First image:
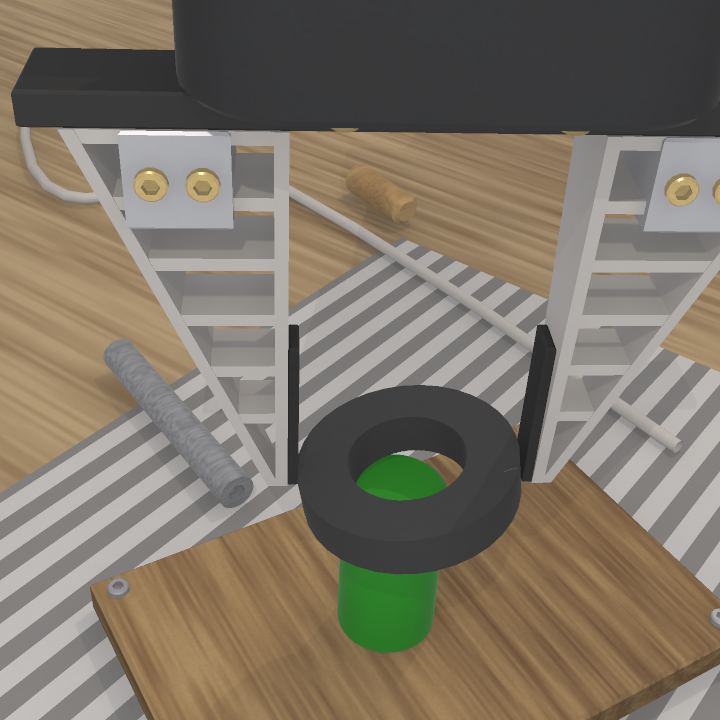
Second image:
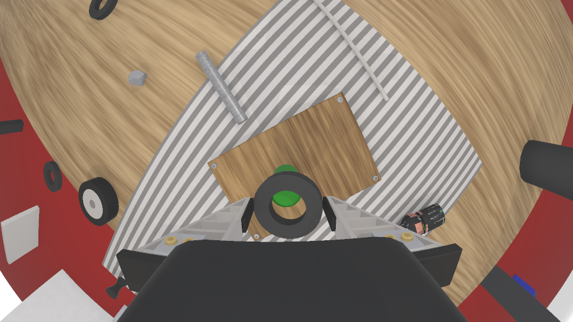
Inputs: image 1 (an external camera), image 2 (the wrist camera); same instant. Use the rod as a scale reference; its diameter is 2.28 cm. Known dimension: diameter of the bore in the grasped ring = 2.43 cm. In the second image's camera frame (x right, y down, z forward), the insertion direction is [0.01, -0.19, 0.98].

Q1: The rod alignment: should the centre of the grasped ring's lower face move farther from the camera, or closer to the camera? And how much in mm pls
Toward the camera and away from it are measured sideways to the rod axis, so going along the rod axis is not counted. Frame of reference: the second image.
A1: closer, 6 mm
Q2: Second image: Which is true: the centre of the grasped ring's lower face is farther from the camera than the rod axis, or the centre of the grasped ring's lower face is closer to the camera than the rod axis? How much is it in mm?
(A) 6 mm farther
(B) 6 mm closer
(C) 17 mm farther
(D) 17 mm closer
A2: A
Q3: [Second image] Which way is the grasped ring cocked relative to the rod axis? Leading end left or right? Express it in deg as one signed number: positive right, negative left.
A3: 9.4
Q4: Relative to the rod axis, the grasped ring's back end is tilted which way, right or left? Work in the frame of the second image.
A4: left
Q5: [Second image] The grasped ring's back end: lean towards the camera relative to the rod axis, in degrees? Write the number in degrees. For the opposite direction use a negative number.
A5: -0.8
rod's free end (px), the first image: (395, 483)
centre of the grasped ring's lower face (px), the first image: (411, 490)
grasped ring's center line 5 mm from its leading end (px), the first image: (409, 473)
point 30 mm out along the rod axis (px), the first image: (404, 372)
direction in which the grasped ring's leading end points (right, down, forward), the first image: [0.12, 0.78, 0.61]
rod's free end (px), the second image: (285, 192)
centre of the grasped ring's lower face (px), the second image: (289, 203)
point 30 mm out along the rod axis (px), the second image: (285, 209)
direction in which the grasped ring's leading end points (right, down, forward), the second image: [0.17, -0.20, 0.97]
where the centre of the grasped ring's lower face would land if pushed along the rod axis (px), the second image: (289, 201)
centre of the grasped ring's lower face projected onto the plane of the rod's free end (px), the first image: (410, 503)
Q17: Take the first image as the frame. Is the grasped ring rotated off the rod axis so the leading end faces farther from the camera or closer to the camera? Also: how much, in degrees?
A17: farther, 2.1 deg
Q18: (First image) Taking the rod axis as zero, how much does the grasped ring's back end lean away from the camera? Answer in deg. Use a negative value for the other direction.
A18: -2.1
